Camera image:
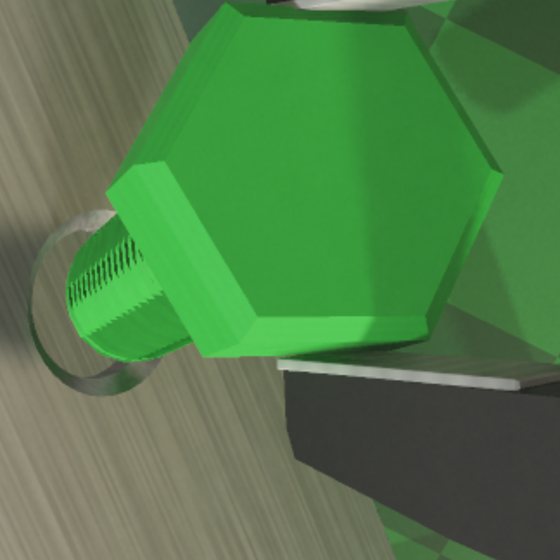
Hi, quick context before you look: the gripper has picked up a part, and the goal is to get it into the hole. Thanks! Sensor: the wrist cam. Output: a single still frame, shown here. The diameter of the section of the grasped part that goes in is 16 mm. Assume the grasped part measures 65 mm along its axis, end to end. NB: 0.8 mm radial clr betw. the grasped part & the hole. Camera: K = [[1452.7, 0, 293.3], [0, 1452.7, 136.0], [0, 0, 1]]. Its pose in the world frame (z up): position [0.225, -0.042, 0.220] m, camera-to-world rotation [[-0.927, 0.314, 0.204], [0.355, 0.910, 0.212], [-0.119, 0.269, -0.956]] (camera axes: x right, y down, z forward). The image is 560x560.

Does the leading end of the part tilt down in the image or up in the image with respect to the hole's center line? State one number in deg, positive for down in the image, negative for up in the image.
+7.2

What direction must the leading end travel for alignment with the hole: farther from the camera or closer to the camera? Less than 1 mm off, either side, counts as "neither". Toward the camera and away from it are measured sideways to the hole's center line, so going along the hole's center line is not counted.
neither

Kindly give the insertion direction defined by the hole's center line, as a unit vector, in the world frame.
[0.83, 0.00, -0.56]

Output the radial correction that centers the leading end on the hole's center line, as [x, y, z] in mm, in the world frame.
[0.0, 1.0, 0.0]

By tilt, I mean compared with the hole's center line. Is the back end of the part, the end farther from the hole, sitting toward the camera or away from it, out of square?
Toward the camera

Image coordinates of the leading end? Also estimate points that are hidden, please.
(132,292)

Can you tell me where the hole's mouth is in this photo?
(104,302)

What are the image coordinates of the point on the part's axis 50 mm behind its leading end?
(269,206)

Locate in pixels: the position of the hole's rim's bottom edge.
(107,378)

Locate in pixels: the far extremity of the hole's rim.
(163,299)

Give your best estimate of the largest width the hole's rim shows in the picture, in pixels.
151 px

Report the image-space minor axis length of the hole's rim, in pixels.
120 px

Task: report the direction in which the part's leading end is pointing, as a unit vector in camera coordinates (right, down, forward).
[-0.32, 0.24, 0.92]

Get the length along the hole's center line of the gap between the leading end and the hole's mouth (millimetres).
5.8 mm

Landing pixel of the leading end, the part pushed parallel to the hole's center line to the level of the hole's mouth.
(101,294)

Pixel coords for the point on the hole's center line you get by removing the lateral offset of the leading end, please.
(136,300)
